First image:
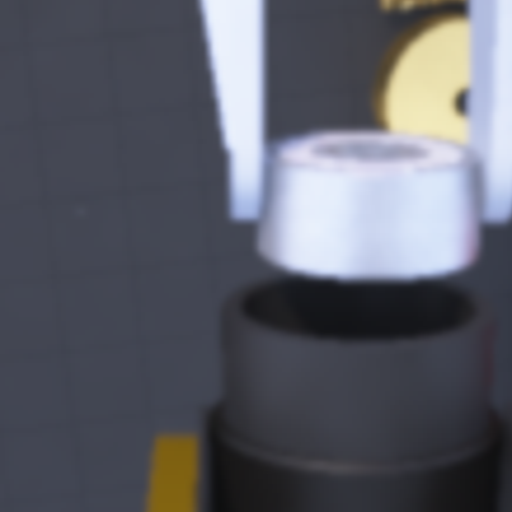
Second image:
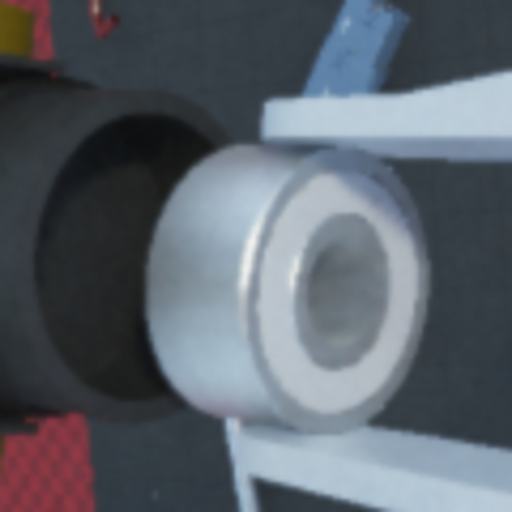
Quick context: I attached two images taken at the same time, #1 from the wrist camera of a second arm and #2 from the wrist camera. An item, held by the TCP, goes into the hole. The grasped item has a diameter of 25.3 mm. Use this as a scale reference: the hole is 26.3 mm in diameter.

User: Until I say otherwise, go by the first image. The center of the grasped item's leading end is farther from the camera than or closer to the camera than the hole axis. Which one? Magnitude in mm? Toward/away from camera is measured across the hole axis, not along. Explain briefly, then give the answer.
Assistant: The first image: leading end at (367, 248), hole at (358, 306)
The second image: leading end at (246, 282), hole at (148, 257)
Let g be the gap along the axis, d the offset away from the first image's camera, and s the offset to the right in the first image
s ≈ 0.9 mm
In the first image it looks 6.7 mm out along the axis: 0.96 g + 0.28 d = 6.7
In the second image it looks 9.2 mm out along the axis: 0.68 g + 0.73 d - 0.04 s = 9.2
Solving: g = 4.5 mm, d = 8.4 mm
Final answer: 8.4 mm farther
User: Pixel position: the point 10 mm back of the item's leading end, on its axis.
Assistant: (369, 163)
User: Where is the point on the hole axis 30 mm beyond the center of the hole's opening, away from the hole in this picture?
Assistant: (363, 38)
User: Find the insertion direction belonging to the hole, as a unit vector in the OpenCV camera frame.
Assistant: [0.00, 0.95, 0.30]
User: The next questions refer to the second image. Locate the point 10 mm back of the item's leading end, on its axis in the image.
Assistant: (329, 290)
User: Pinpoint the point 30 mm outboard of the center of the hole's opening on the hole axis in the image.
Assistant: (417, 283)
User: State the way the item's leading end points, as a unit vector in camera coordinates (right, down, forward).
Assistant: [-0.69, -0.08, 0.72]
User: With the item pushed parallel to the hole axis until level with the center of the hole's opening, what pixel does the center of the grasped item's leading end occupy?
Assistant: (211, 278)
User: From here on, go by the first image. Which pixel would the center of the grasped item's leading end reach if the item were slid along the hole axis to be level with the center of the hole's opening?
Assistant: (367, 285)
